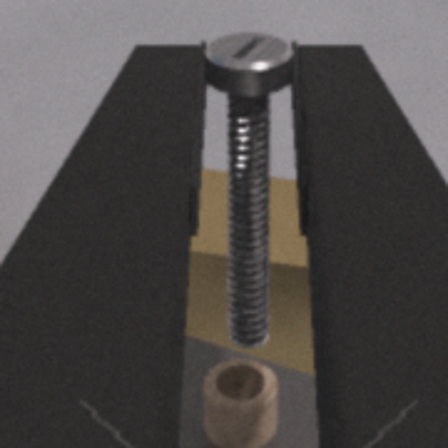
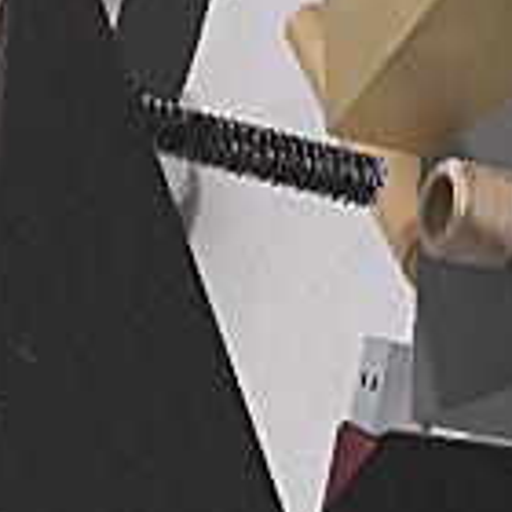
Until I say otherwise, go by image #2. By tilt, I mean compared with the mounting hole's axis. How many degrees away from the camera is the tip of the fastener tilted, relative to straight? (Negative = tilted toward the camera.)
-2°
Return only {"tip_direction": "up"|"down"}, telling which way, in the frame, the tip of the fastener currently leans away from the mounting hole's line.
{"tip_direction": "down"}
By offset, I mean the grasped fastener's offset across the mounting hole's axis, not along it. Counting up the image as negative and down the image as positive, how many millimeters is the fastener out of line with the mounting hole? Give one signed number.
-0.8 mm
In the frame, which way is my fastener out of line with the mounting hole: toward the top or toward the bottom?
top
